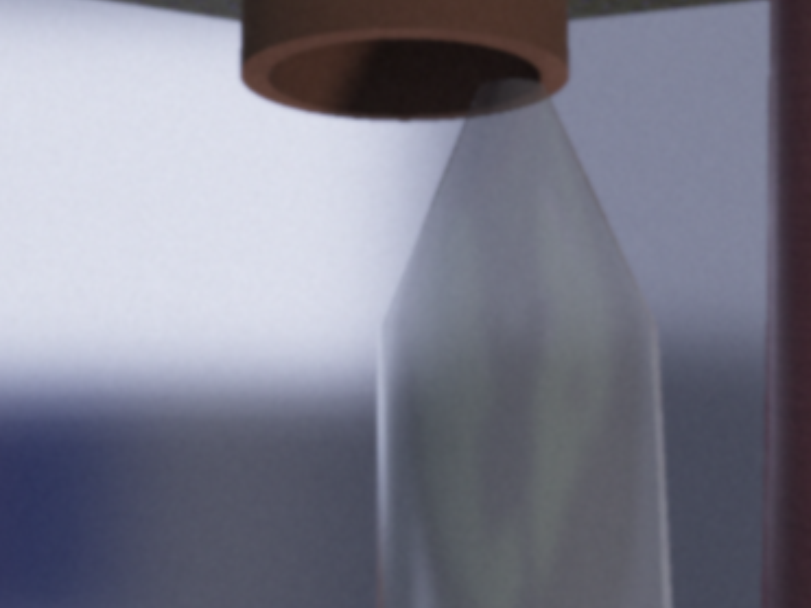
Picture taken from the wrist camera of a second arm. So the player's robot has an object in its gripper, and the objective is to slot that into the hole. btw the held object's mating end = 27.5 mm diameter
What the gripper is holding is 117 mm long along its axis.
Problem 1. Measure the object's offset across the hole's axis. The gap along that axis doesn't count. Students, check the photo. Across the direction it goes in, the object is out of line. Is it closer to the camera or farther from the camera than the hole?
Farther

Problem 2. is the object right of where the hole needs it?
yes
